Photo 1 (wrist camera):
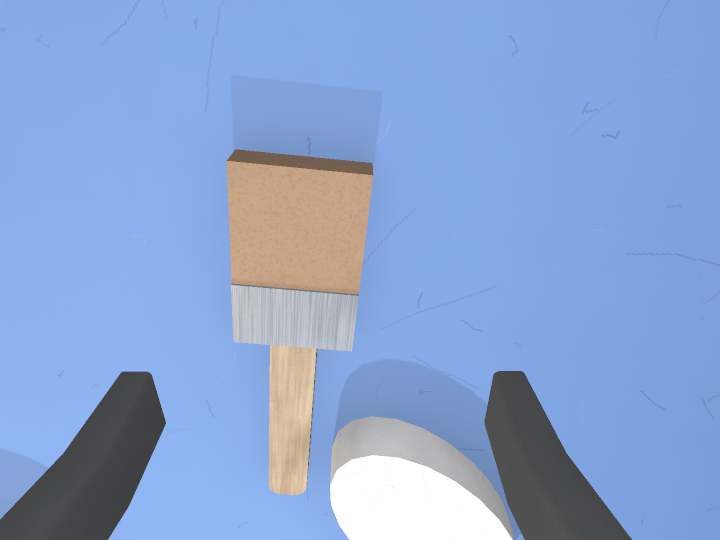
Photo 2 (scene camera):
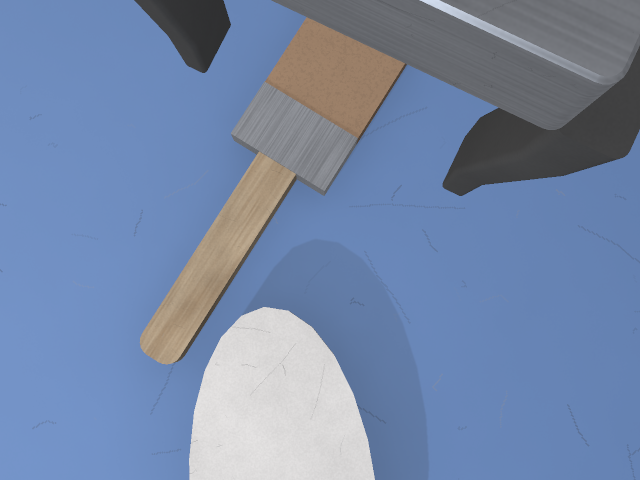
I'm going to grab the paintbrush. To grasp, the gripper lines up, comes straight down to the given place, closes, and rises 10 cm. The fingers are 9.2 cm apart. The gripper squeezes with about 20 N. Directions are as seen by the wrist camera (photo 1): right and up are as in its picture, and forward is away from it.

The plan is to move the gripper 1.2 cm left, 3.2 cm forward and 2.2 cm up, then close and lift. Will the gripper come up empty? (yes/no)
yes

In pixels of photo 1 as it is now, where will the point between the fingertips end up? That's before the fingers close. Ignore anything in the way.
[297, 310]

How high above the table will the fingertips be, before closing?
2.1 cm

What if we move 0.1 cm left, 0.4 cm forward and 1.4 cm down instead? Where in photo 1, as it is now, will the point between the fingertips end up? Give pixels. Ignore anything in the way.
[320, 442]

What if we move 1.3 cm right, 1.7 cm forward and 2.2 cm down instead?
[370, 453]

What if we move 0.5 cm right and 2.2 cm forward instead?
[345, 381]

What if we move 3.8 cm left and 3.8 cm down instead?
[187, 535]

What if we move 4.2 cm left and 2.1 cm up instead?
[172, 322]

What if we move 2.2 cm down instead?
[323, 476]

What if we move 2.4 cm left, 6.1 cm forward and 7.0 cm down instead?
[275, 530]
